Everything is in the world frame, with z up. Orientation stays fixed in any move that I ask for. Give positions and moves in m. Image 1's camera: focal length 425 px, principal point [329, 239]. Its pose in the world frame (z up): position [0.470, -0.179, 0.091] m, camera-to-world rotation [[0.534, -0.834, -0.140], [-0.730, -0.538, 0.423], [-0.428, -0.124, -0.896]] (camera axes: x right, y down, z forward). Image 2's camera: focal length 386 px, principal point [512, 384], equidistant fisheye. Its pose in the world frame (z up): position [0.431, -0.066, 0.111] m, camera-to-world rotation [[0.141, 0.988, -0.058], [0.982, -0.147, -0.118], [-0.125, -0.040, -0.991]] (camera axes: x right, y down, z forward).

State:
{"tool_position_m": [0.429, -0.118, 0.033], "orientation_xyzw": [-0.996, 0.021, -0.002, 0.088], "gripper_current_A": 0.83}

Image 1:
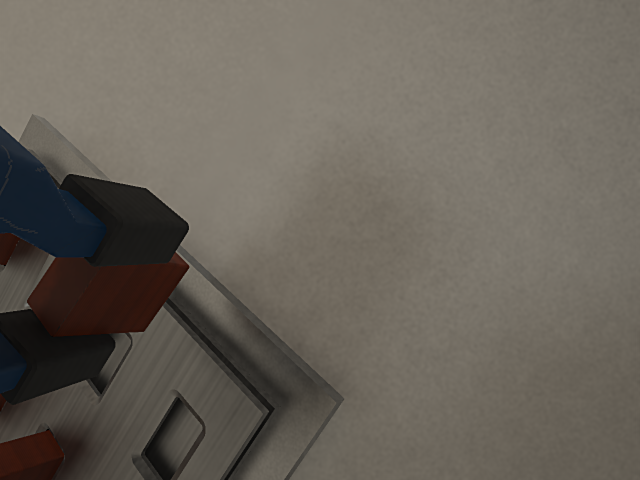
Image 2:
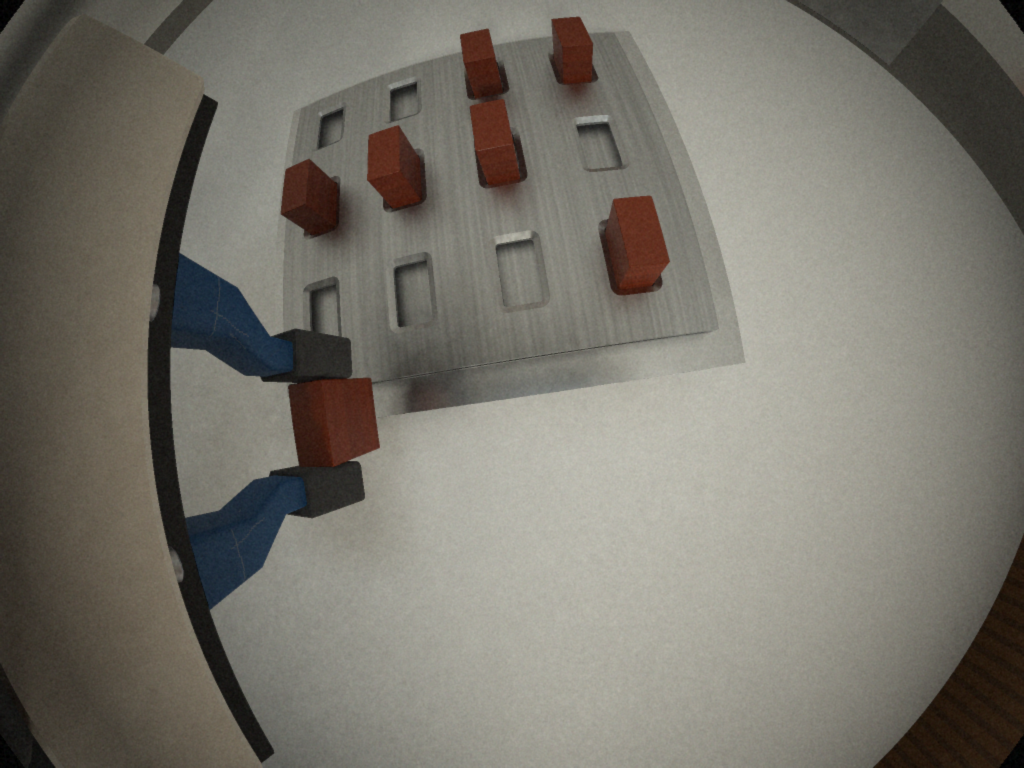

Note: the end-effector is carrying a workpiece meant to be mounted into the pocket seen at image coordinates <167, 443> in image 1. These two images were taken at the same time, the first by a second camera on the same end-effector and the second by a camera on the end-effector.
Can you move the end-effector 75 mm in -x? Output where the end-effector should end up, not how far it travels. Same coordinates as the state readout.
[0.354, -0.118, 0.033]
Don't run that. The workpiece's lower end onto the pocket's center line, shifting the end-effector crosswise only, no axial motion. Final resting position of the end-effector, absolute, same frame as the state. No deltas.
[0.396, -0.135, 0.033]
